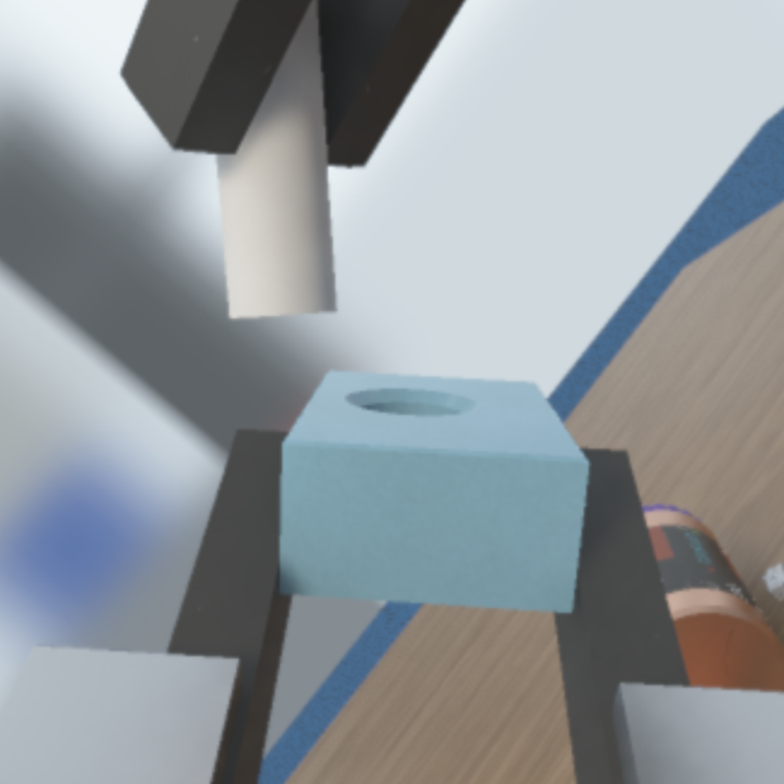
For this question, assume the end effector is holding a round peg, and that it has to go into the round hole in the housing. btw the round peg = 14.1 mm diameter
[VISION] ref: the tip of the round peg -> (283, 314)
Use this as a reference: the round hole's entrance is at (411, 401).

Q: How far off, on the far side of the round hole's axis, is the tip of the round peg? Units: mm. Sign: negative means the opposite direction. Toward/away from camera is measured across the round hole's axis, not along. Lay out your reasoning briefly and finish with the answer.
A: Tip at (283, 314), round hole at (411, 401)
Gap along the axis ≈ 10.4 mm
Pushed straight in, it lands at (282, 392)
Its miss has a component of 3.0 px farther from the camera
Scale that way ≈ 1.45 px/mm
Offset = 3.0 / 1.45 = 2.1 mm
=> +2.1
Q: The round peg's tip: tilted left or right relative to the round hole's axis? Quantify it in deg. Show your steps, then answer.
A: Tip at (283, 314)
20 mm back along its center line: (271, 156)
If it were straight, that would be at (287, 154)
The difference has a component of 16.5 px left
At about 7.92 px/mm, that's 16.5 / 7.92 = 2.1 mm
Its rear end leans asin(2.1 / 20) = 6° that way, so its tip points right
=> 6° right
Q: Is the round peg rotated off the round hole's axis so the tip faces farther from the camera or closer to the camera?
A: Closer
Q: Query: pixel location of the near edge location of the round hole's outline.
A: (415, 412)
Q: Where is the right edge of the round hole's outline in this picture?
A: (465, 403)
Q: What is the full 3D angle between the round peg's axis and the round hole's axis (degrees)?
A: 8
